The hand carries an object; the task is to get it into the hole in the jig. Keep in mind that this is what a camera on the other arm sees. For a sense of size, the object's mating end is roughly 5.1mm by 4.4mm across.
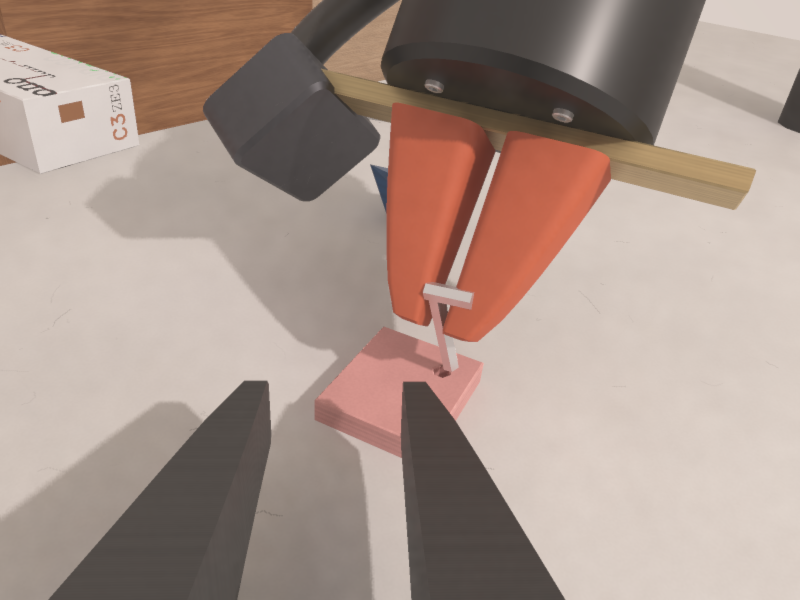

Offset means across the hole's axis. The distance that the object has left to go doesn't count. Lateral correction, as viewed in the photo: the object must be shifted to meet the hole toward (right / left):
Left
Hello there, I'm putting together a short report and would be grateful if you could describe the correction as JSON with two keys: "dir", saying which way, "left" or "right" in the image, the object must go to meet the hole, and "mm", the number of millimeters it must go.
{"dir": "left", "mm": 3}
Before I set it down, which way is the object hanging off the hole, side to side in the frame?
Right
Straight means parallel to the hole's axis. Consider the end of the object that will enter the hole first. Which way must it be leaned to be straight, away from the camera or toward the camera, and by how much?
Toward the camera, 13.3°
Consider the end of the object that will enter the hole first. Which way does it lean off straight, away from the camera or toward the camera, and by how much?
Away from the camera, 13.3°
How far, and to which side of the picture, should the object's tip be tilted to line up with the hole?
13.5° to the left
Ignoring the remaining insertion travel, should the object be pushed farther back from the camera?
Yes.
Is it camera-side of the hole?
Yes.
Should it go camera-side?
No.
